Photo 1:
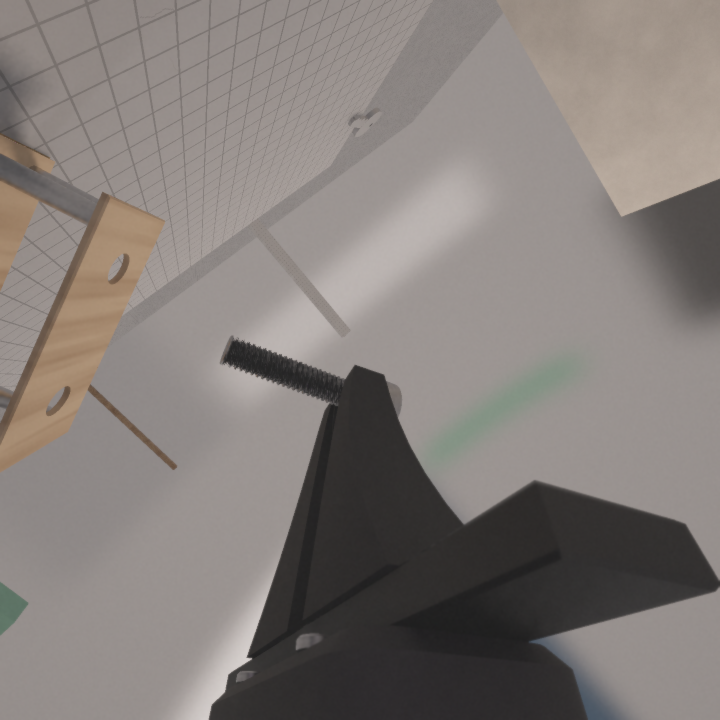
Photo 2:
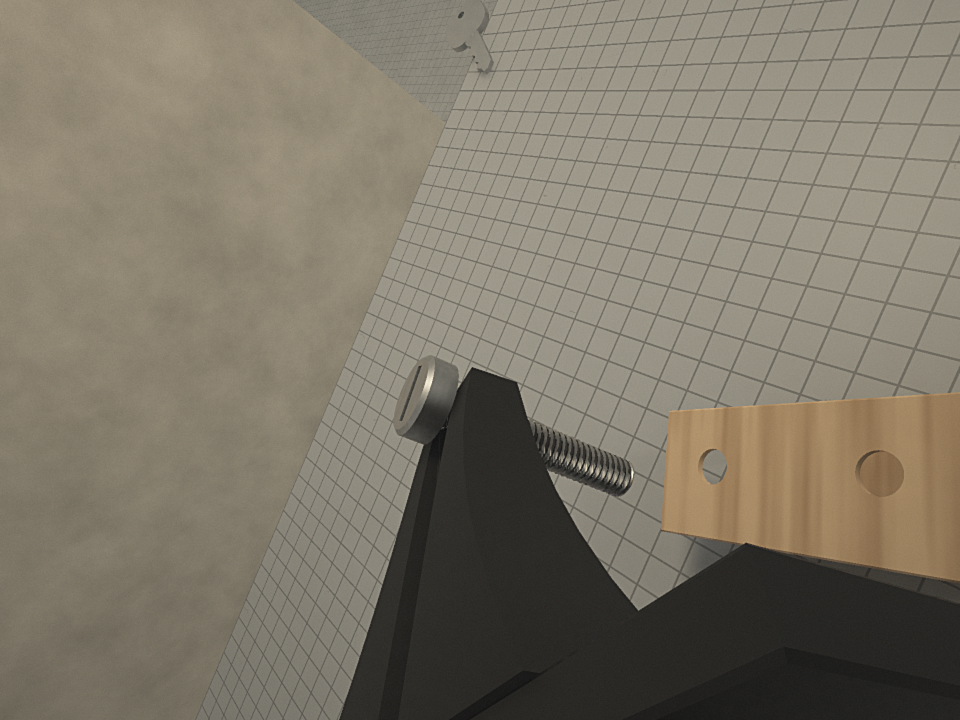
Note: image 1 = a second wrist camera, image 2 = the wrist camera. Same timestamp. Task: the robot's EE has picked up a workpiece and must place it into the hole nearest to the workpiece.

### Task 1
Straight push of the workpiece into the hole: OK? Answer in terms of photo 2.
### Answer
Not yet. Swing the workpiece's back end 10° down in the image and 4° toward the camera, pivoting on its tip. Shift the workpiece 6 mm up in the image and 5 mm away from the camera. Then guide it straight in.
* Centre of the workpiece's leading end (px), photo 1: (225, 349)
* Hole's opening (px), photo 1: (118, 269)
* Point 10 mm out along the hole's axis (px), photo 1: (159, 289)
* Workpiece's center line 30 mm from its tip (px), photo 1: (334, 389)
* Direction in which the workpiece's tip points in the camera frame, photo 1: [-0.86, -0.36, -0.37]
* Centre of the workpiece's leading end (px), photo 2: (622, 478)
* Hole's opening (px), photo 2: (712, 466)
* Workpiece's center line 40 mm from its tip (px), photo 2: (449, 408)
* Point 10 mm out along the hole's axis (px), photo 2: (681, 460)
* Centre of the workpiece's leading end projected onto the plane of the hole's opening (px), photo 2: (728, 496)
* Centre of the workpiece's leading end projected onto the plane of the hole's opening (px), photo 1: (96, 287)
